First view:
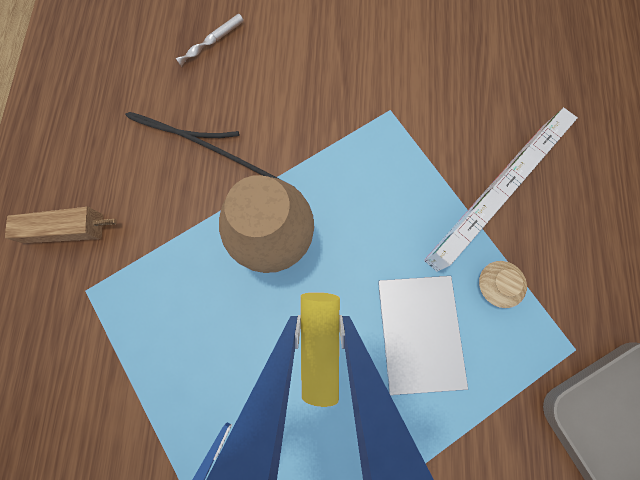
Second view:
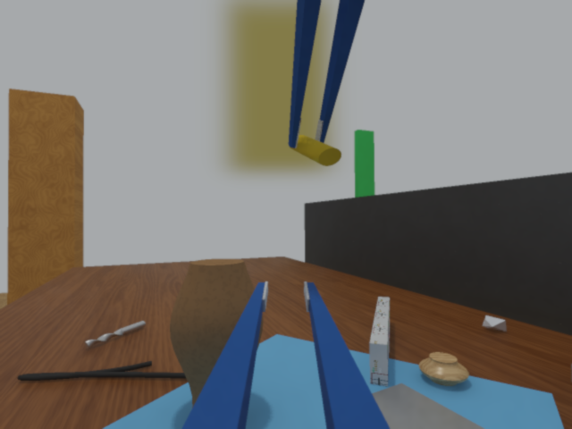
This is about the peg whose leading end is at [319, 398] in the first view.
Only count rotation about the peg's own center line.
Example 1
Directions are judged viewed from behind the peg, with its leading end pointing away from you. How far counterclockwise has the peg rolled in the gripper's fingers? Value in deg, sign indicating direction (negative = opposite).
-16
